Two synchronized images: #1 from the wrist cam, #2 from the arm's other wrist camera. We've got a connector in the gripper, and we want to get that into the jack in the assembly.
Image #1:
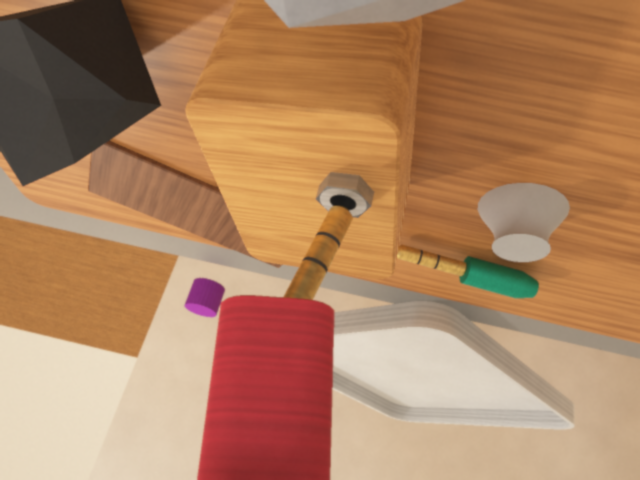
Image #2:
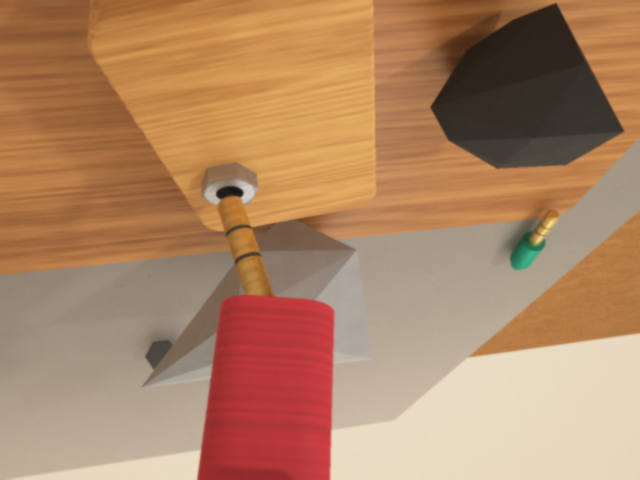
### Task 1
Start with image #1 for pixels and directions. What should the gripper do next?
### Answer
Swing the connector's tail end 12° right, pivoting on its tip. Then slide it straight in.
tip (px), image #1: [342, 211]
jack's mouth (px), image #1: [343, 202]
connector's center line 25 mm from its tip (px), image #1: [299, 294]
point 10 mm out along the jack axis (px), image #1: [334, 236]
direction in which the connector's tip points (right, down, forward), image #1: [0.41, -0.78, 0.47]
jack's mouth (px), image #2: [229, 193]
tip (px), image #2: [228, 200]
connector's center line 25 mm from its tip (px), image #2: [258, 291]
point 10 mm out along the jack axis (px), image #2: [232, 228]
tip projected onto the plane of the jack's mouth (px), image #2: [228, 192]
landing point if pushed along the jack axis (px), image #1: [344, 203]

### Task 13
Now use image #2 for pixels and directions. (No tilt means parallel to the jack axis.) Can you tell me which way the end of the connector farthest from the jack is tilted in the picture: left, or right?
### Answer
Right

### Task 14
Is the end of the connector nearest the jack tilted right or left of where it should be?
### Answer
left
